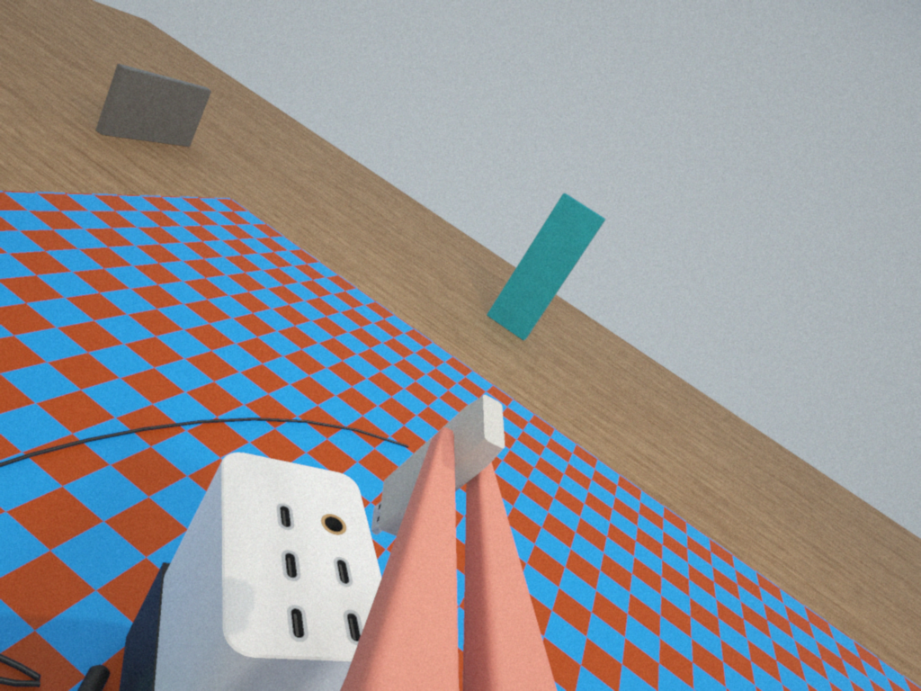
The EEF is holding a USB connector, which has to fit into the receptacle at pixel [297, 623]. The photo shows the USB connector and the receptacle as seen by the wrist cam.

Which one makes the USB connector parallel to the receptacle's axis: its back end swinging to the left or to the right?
Left

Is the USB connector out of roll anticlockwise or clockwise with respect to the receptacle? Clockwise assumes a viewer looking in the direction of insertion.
Clockwise

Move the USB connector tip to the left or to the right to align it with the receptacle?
Left

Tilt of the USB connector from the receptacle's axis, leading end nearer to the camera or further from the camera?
Further

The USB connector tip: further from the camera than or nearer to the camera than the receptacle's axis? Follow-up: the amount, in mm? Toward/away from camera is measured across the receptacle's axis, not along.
Further, 7.9 mm

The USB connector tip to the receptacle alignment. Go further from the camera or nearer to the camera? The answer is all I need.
Nearer

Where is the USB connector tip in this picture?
[376, 520]

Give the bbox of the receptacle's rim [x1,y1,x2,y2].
[290, 608, 304, 638]

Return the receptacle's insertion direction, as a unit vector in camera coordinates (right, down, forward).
[-0.50, 0.80, 0.34]

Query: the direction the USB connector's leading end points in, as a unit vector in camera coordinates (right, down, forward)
[-0.60, 0.60, 0.53]

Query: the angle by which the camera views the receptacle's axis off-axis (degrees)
43°

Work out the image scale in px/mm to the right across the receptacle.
3.8

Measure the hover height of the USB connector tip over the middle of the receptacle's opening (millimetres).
34.7 mm

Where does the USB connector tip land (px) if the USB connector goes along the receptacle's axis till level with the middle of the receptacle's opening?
[319, 609]

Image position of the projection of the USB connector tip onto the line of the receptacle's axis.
[355, 531]
